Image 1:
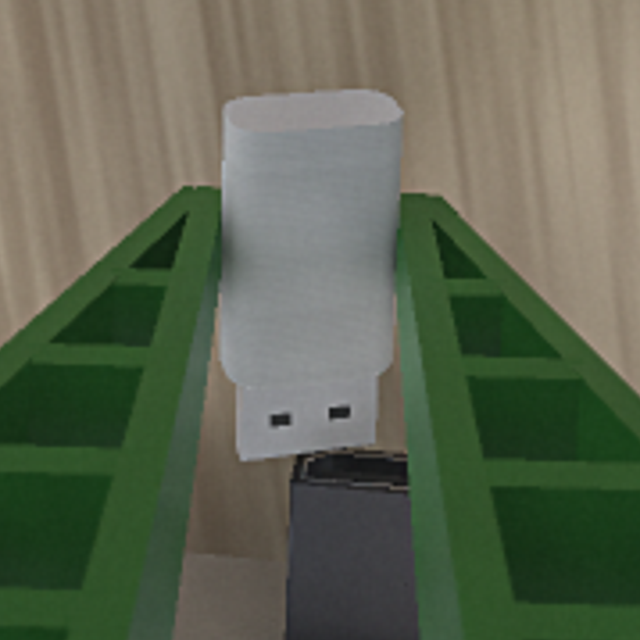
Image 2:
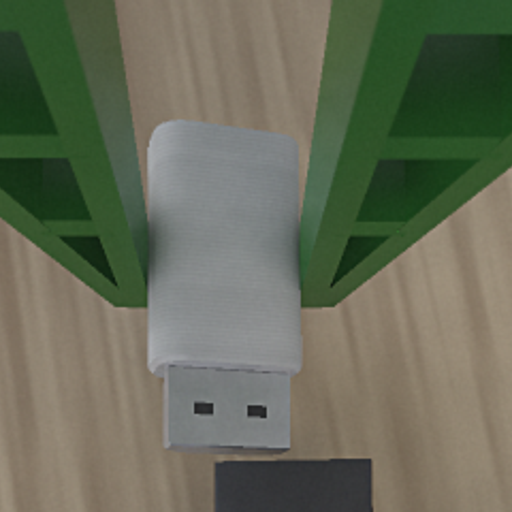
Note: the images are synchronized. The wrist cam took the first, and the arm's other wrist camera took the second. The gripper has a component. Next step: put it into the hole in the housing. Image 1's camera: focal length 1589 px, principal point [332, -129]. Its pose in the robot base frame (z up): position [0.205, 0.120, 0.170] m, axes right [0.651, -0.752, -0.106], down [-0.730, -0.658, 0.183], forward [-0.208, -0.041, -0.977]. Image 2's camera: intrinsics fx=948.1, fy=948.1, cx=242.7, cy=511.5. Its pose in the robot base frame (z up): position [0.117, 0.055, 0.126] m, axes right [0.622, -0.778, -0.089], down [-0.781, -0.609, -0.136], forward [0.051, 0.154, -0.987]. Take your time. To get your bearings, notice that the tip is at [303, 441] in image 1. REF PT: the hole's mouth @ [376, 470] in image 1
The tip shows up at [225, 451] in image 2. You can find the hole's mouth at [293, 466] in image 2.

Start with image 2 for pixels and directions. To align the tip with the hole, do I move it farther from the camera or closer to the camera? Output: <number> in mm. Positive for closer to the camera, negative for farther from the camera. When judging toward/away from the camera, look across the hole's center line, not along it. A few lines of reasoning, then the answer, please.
Image 2: tip at [225, 451], hole at [293, 466]
Image 1: tip at [303, 441], hole at [376, 470]
Let g be the gap along the axis, d the offset away from image 2's camera, and s the offset to the right in image 2
s ≈ -7.6 mm
In image 2 it looks 1.8 mm out along the axis: 0.98 g - 0.18 d - 0.01 s = 1.8
In image 1 it looks 2.3 mm out along the axis: 0.85 g + 0.52 d + 0.01 s = 2.3
Solving: g = 2.0 mm, d = 1.3 mm
=> 1.3

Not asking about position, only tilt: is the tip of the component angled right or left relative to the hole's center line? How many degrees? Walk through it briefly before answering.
Tip at [225, 451]
30 mm back along its center line: [223, 196]
If it were straight, that would be at [225, 200]
The difference has a component of 1.0 px left
At about 8.57 px/mm, that's 1.0 / 8.57 = 0.1 mm
Its tail end leans asin(0.1 / 30) = 0° that way
=> 0 degrees

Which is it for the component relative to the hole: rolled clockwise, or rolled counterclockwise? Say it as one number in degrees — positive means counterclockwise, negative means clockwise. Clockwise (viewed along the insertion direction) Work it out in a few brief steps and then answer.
Across its tip, its midline runs from [164, 448] to [284, 453]
Matched to the hole, that would run from [164, 452] to [287, 449]
So it's rolled about 22° counterclockwise
=> 22

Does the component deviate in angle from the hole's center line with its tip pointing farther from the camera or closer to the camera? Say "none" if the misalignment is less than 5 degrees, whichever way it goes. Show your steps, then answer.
Tip at [225, 451]
30 mm back along its center line: [223, 196]
If it were straight, that would be at [225, 200]
The difference has a component of 3.9 px closer to the camera
At about 3.99 px/mm, that's 3.9 / 3.99 = 1.0 mm
Its tail end leans asin(1.0 / 30) = 2° that way, so its tip points farther from the camera
=> none

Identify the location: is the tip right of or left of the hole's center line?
Left

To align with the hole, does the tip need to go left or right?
Right
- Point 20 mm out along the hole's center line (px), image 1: [385, 287]
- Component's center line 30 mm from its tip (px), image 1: [311, 168]
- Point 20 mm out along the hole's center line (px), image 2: [291, 293]
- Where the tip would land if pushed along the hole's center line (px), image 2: [225, 468]
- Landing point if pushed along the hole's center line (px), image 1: [302, 459]

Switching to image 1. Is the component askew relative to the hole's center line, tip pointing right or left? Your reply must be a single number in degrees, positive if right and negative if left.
0

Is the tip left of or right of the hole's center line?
Left

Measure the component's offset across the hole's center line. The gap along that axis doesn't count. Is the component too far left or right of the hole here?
left
